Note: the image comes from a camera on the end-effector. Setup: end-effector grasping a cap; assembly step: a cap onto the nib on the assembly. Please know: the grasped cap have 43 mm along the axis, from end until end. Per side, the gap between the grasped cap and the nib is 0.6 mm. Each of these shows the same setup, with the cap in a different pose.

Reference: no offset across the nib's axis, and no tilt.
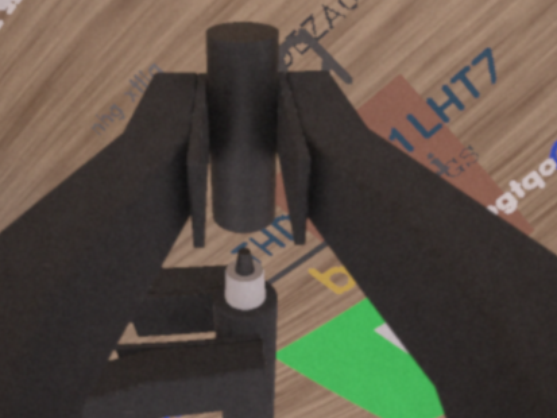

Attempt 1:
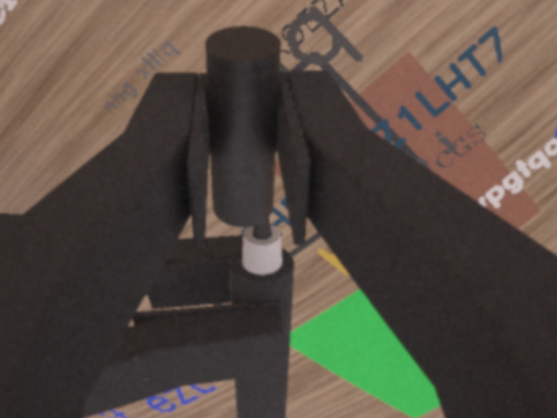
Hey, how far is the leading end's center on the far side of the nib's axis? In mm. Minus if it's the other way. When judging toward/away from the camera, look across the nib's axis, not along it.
-1

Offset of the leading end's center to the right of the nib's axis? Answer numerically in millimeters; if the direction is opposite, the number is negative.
-5

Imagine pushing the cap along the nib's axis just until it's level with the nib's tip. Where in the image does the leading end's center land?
[243, 217]

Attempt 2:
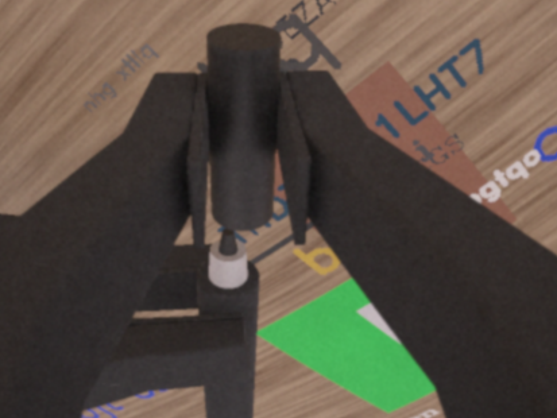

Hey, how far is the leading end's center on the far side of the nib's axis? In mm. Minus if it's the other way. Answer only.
-4

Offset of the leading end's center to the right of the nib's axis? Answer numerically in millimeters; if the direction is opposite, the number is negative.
3

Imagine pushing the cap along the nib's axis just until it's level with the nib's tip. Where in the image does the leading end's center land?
[241, 241]

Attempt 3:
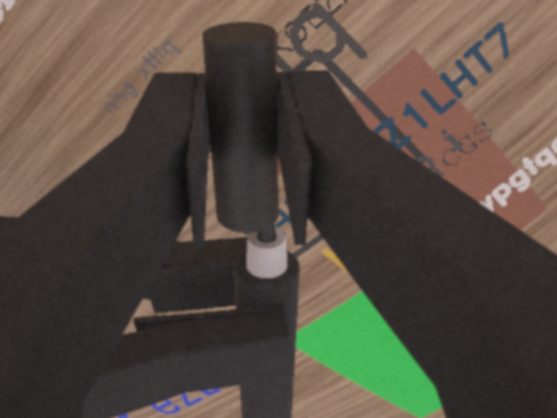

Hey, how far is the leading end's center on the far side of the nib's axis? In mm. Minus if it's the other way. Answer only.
-2

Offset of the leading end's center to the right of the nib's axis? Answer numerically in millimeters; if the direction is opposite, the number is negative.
-4

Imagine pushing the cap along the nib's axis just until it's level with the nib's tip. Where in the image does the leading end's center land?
[247, 223]

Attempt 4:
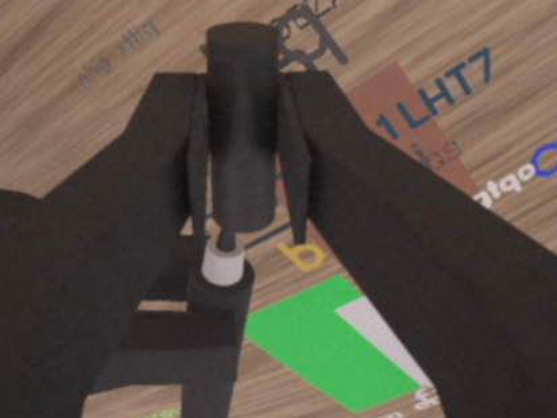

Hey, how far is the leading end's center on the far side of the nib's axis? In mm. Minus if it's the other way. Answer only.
-1

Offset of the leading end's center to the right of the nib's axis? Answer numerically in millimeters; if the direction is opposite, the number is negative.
3

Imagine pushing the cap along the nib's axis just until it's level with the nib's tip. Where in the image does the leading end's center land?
[241, 231]

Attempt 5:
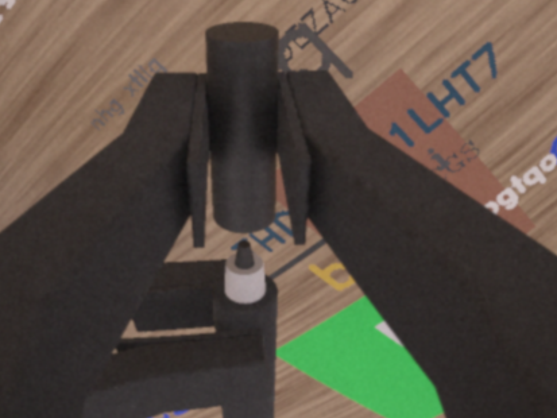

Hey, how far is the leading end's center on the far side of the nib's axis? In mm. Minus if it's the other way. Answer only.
0

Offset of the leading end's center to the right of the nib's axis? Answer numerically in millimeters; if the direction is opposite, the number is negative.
0

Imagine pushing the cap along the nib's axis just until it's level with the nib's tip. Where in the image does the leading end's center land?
[244, 244]

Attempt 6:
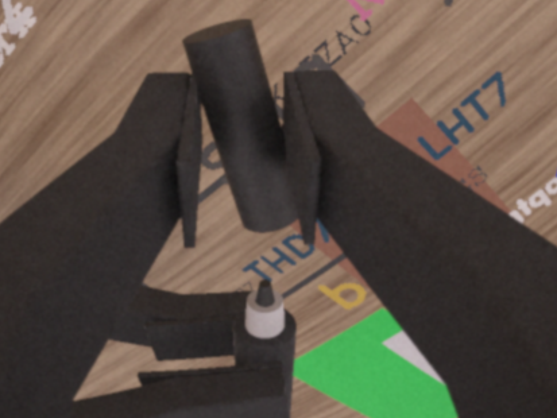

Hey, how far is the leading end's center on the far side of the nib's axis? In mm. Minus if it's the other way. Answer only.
0

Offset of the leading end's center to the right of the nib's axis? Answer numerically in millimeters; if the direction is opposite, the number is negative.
2

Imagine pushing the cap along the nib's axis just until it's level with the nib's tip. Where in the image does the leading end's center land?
[271, 283]

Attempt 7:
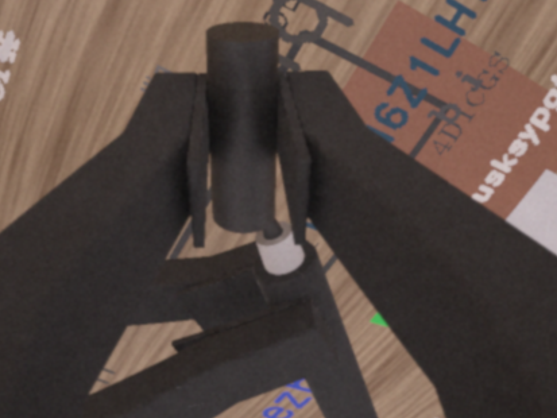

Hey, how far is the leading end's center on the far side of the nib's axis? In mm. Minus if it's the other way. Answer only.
-1

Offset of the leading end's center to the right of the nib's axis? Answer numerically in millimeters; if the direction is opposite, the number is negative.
-5

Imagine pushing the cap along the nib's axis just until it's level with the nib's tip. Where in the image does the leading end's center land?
[247, 223]
